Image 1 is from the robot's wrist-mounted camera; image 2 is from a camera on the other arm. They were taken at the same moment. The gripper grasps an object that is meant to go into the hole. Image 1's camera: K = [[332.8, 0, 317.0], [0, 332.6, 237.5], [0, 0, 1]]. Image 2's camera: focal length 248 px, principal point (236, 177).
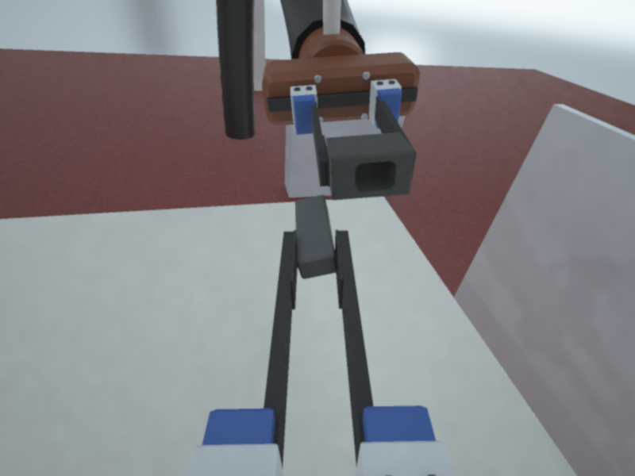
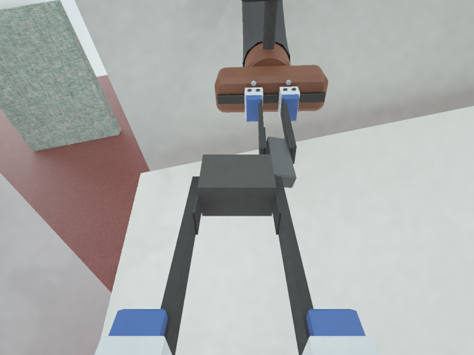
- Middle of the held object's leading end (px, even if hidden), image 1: (311, 205)
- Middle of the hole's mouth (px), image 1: (375, 176)
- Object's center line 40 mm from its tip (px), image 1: (316, 260)
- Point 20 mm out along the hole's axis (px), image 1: (385, 197)
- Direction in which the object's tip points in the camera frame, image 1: [-0.06, -0.61, 0.79]
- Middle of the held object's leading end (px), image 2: (283, 182)
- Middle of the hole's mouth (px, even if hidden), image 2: (234, 167)
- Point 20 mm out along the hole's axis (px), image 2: (234, 147)
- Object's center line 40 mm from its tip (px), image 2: (276, 146)
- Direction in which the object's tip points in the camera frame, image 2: [0.00, 0.66, -0.75]
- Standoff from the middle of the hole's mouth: 0.4 mm
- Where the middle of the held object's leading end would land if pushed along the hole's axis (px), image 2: (283, 182)
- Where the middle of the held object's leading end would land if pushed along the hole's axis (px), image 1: (311, 204)
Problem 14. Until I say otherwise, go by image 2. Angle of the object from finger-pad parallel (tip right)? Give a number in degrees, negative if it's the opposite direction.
3
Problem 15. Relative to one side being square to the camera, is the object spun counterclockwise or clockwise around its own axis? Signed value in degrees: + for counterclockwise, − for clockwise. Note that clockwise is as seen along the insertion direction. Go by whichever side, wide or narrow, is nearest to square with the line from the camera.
25
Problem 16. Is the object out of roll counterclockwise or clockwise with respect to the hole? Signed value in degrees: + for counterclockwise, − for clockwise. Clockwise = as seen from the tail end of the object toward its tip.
9
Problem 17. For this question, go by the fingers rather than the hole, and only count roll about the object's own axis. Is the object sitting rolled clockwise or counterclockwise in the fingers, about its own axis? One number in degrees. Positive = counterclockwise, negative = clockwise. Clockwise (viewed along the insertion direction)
12
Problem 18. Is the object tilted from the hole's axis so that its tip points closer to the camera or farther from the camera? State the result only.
Closer
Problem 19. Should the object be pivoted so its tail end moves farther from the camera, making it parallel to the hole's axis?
No
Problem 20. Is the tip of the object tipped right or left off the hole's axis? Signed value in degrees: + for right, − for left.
0
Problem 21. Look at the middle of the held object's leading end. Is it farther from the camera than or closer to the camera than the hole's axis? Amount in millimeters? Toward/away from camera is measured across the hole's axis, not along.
Farther, 16.1 mm
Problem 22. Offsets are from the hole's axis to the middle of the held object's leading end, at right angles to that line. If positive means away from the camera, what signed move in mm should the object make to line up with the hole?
-16.1 mm
